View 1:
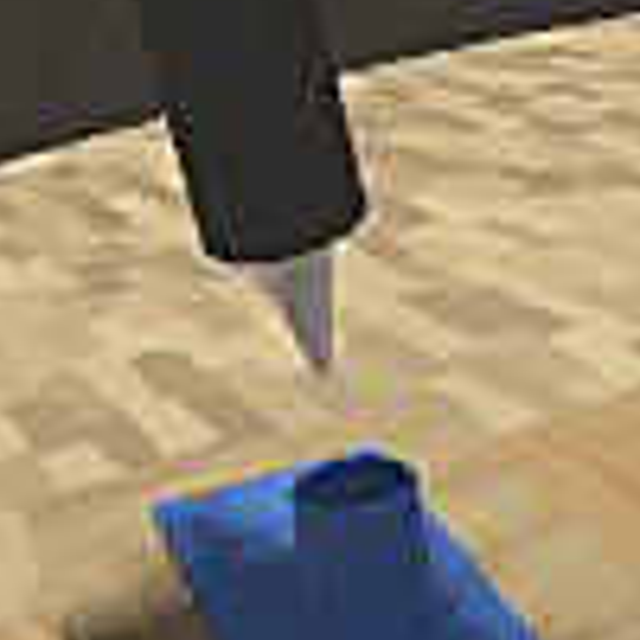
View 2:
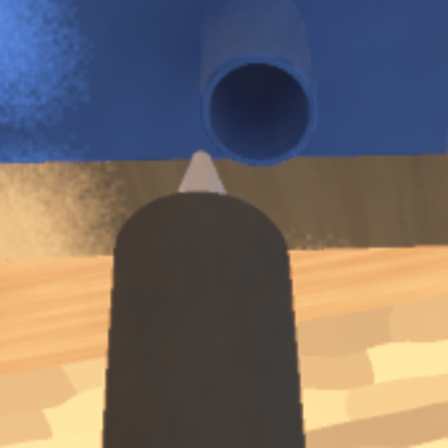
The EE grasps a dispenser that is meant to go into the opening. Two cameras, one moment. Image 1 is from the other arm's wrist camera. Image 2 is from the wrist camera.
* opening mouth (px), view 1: [353, 483]
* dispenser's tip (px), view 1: [324, 372]
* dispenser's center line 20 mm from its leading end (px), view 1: [285, 225]
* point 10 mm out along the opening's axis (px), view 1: [341, 410]
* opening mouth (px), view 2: [259, 113]
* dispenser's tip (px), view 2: [201, 159]
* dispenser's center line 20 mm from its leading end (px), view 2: [202, 265]
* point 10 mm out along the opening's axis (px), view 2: [262, 152]
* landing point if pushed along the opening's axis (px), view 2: [201, 111]
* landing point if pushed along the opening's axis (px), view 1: [337, 458]
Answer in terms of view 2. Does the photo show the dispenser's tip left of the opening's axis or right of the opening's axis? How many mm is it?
8 mm left
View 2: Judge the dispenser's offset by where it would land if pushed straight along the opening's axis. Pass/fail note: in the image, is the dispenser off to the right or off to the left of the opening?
Off to the left
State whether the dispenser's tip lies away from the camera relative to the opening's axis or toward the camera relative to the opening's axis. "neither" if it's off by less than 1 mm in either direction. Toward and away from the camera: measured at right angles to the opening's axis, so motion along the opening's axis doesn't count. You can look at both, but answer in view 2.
neither
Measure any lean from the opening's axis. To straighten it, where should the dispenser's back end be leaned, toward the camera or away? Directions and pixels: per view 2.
It should be leaned toward the camera.
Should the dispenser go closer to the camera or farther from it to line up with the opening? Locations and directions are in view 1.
Closer
